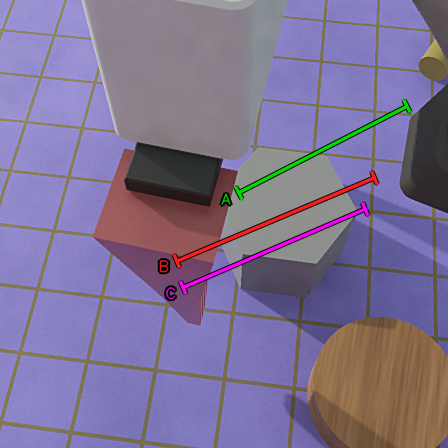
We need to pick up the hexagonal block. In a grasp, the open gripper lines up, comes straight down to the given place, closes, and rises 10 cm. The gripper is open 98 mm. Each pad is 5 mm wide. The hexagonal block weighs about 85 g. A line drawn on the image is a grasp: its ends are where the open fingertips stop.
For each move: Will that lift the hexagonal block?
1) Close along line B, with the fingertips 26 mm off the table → Yes
